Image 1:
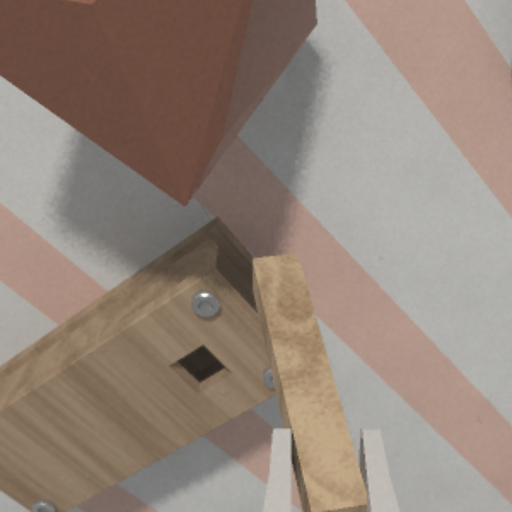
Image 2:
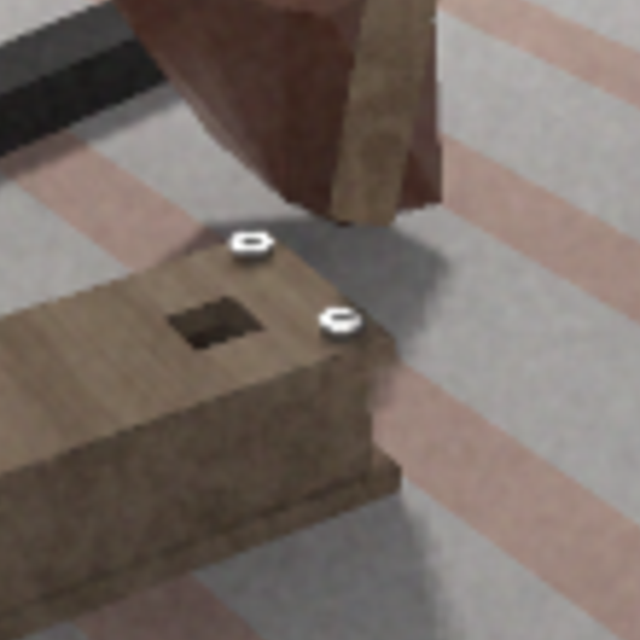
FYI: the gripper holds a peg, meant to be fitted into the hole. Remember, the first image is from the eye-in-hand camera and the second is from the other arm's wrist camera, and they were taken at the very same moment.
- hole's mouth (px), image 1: (200, 369)
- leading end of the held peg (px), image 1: (274, 272)
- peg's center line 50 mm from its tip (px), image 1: (326, 472)
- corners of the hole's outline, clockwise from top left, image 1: (168, 366), (203, 344), (232, 373), (198, 393)
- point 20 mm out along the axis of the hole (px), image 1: (192, 426)
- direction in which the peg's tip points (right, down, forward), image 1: [-0.19, -0.78, 0.60]
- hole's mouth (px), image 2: (213, 323)
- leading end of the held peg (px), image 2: (363, 201)
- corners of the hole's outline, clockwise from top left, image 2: (161, 318), (230, 295), (267, 328), (196, 352)
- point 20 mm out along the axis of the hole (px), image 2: (202, 197)
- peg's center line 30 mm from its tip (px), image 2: (392, 48)
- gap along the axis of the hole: 3.6 mm
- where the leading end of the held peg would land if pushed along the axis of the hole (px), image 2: (364, 222)
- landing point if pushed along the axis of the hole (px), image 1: (275, 263)

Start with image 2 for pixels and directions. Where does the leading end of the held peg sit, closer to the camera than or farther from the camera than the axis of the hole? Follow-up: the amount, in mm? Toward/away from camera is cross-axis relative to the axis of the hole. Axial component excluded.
farther, 26.9 mm

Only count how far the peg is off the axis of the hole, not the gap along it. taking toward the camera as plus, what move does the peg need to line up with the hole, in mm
+26.9 mm

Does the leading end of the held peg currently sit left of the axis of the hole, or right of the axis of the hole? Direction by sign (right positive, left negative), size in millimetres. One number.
23.0

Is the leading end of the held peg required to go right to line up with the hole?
no

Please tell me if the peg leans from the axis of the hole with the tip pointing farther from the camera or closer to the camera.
farther

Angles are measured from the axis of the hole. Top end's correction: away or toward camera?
away

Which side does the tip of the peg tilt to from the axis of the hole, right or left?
left

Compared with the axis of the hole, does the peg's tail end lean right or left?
right
